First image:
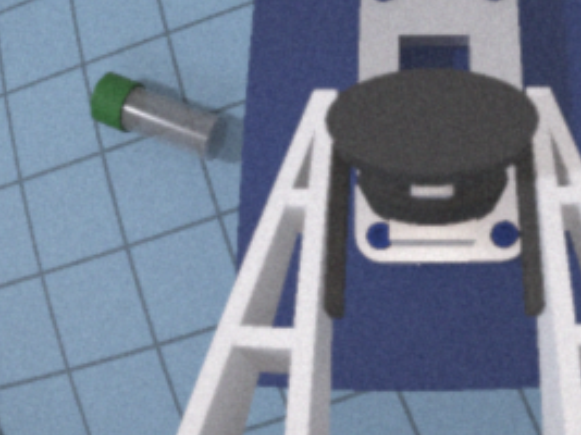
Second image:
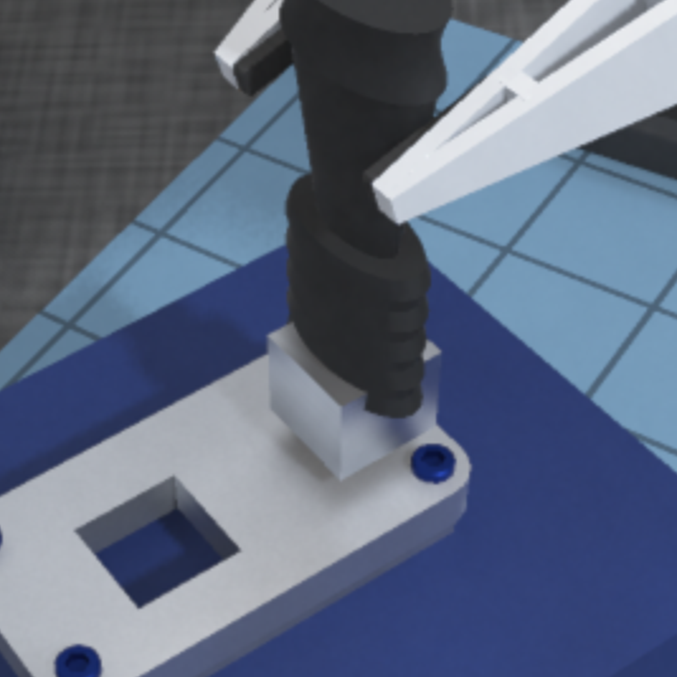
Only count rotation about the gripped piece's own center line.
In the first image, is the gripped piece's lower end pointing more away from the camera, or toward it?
Away
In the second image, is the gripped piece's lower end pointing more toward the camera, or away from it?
Away
